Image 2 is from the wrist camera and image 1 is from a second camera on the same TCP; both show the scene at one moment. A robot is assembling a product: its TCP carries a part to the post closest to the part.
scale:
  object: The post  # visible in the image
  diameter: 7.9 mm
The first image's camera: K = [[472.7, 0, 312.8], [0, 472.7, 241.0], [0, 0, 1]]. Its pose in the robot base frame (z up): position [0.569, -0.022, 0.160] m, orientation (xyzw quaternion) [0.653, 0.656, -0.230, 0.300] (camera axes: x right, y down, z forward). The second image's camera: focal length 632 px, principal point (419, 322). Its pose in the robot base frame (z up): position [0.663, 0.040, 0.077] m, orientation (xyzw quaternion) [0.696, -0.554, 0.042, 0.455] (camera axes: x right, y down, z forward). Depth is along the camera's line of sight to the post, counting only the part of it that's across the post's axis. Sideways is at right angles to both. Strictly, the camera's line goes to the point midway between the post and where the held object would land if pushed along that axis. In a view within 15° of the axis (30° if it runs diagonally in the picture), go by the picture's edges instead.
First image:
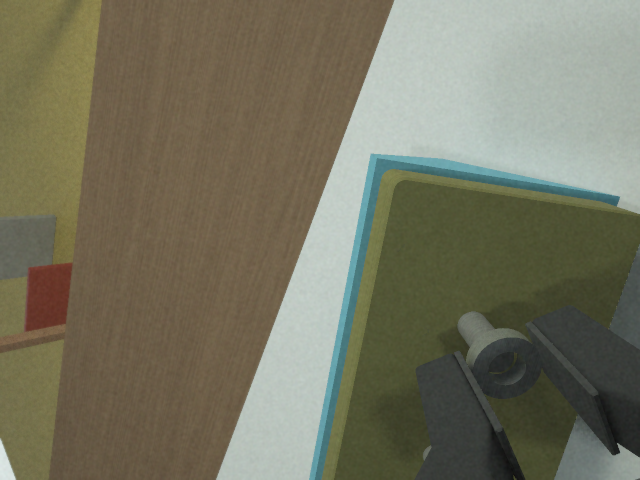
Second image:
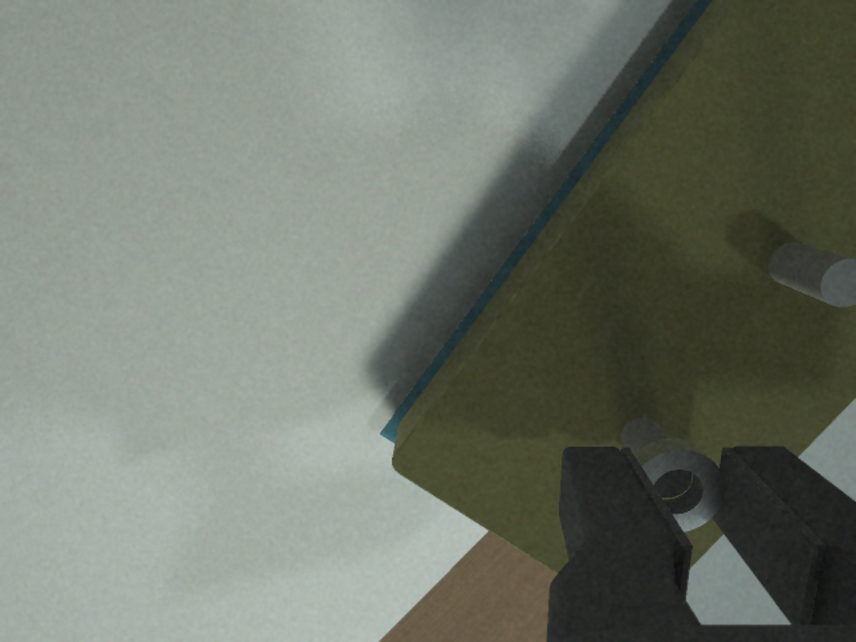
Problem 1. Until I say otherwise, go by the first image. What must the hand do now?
It's lined up and straight, so guide it straight on.
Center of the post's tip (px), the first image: (497, 357)
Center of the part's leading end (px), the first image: (498, 358)
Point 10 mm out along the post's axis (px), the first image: (516, 381)
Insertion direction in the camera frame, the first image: [-0.03, -0.28, 0.96]
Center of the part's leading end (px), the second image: (668, 478)
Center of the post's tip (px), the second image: (669, 477)
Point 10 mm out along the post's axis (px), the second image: (689, 509)
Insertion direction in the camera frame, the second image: [0.05, -0.27, 0.96]
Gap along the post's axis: 0 mm
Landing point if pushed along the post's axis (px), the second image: (667, 477)
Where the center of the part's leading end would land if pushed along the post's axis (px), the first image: (498, 357)
